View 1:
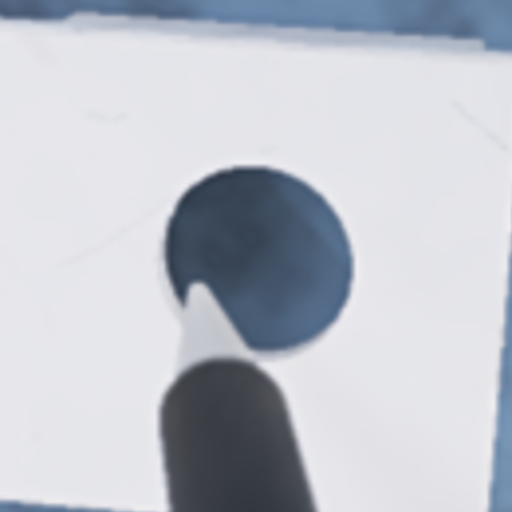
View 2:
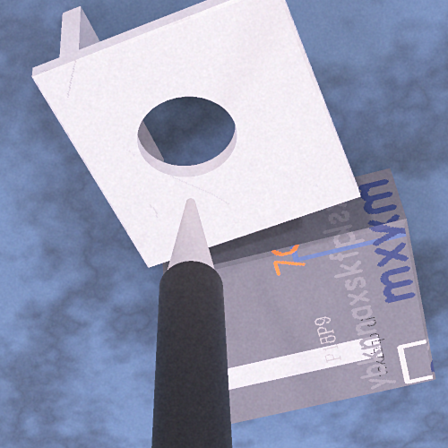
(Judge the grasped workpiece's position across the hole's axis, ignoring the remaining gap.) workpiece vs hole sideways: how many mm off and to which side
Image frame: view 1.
1.9 mm, left

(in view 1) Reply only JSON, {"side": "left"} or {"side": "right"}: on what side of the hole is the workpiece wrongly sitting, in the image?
{"side": "left"}

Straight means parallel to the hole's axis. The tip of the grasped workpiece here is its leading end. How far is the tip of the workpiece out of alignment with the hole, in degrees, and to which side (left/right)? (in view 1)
14 degrees, left

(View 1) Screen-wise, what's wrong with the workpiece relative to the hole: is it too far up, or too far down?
It's too far up on the screen.

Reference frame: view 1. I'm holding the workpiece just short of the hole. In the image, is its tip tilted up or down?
Up

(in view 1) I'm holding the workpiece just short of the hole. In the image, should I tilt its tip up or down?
Down

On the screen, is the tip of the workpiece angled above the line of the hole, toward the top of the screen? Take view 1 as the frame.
Yes
